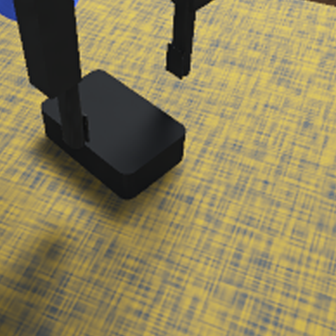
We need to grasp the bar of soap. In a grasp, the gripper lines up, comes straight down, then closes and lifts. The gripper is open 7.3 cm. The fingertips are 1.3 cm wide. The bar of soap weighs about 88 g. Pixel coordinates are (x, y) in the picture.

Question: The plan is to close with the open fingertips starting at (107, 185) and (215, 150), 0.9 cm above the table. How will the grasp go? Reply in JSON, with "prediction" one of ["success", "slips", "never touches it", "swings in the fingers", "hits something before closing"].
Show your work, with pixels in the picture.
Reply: Way in: clear.
The fingers overlap it by 1.6 cm from their tips.
They meet a corner or a slope.
That's too steep for friction to hold.
Answer: {"prediction": "slips"}
